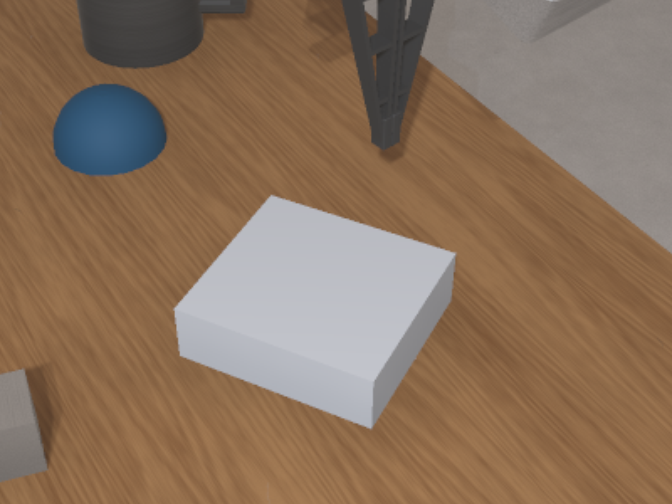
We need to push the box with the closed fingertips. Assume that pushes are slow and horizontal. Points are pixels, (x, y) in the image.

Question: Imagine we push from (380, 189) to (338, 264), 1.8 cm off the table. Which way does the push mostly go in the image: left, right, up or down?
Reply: down

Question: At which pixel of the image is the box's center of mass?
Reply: (318, 304)

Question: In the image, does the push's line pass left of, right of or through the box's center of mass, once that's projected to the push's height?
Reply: Through it

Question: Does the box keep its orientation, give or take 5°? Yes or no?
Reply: Yes
